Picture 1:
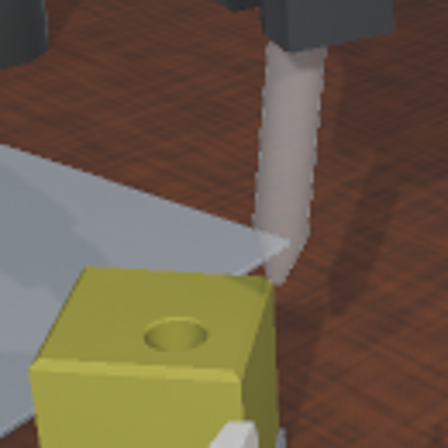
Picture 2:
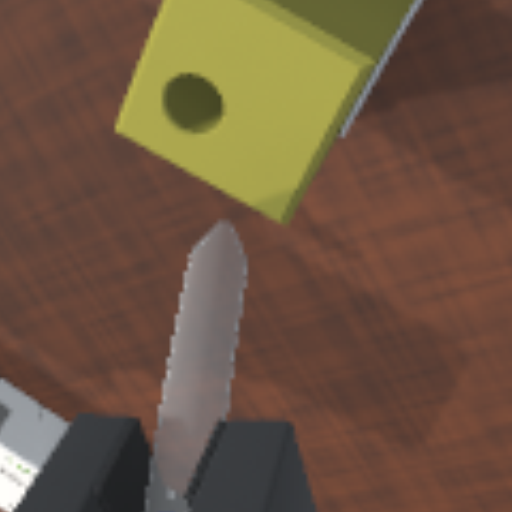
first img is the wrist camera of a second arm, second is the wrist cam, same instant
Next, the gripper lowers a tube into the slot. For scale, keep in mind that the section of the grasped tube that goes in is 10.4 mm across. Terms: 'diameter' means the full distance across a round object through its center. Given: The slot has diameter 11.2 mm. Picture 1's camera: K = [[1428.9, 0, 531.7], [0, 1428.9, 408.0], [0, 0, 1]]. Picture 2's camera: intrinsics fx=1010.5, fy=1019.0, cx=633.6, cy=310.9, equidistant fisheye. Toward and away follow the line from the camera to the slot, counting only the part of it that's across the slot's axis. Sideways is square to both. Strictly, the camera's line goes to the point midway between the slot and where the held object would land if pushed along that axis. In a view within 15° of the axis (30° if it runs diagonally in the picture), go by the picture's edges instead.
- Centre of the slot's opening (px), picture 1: [175, 333]
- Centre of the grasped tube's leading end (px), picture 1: [275, 282]
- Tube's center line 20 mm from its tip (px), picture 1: [284, 180]
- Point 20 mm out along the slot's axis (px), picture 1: [167, 238]
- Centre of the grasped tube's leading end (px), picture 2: [225, 225]
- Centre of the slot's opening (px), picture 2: [193, 105]
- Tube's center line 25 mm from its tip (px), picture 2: [205, 334]
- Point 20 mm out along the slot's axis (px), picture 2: [144, 162]
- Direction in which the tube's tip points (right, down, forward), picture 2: [-0.14, -0.75, 0.65]
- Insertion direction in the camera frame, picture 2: [0.03, -0.60, 0.80]
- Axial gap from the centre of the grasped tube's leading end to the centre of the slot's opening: 3.7 mm
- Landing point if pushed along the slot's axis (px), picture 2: [232, 214]
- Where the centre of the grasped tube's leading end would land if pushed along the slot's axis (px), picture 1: [276, 299]

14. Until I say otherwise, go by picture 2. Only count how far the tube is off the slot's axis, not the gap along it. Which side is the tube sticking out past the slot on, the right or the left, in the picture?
right

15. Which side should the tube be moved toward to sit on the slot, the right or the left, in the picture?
left

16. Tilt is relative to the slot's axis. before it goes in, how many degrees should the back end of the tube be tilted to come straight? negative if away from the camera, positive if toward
+1.9°

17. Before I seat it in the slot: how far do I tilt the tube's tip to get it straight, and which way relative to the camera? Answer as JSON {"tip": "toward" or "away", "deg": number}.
{"tip": "away", "deg": 1.9}

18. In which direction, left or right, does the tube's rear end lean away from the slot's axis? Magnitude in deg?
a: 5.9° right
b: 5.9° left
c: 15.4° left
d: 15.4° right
d

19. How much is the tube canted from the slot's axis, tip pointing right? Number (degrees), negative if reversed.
-15.4

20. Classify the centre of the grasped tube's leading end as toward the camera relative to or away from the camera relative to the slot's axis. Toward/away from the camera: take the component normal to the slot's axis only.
Away
